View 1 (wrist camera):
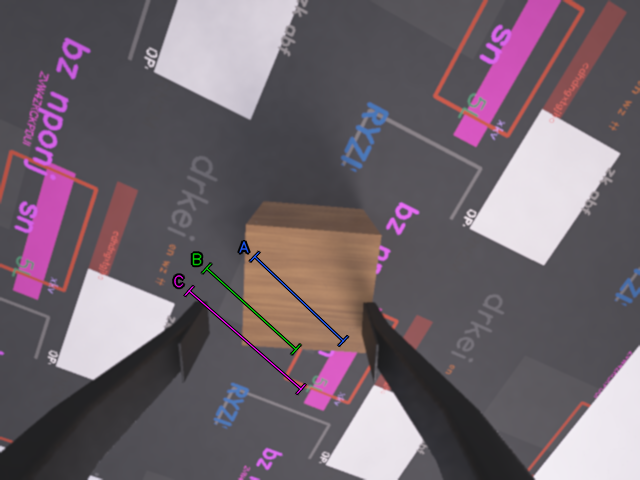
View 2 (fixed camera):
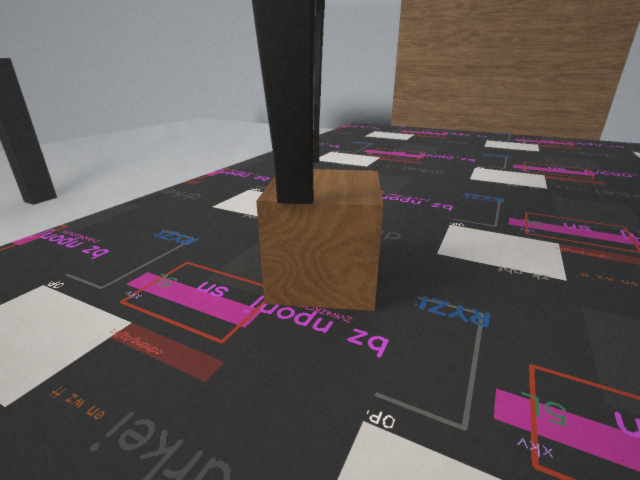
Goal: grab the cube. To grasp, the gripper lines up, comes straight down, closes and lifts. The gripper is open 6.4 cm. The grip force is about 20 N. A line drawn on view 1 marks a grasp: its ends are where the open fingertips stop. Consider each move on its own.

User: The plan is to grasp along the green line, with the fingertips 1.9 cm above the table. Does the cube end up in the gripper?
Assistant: No

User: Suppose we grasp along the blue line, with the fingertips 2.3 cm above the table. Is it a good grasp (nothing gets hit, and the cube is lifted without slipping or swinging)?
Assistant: No
